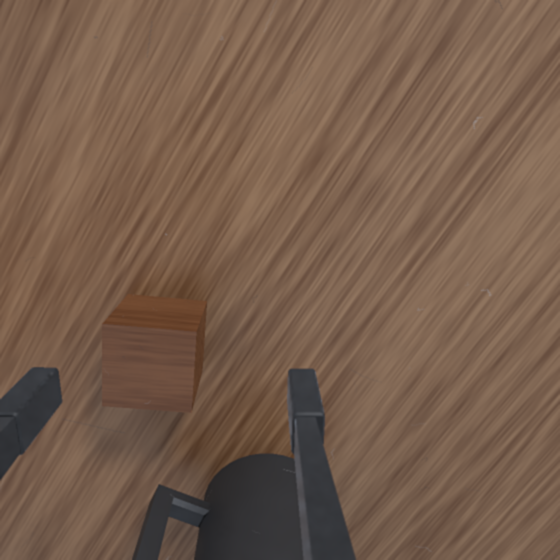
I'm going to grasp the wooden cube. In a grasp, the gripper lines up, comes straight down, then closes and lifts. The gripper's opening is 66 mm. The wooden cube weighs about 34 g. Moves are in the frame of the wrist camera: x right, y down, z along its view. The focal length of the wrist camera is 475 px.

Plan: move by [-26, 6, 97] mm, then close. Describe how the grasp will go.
It's held firmly, and lifts cleanly.

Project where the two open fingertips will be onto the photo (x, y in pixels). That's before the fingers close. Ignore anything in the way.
[98, 353] and [231, 354]

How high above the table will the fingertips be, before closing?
3 mm
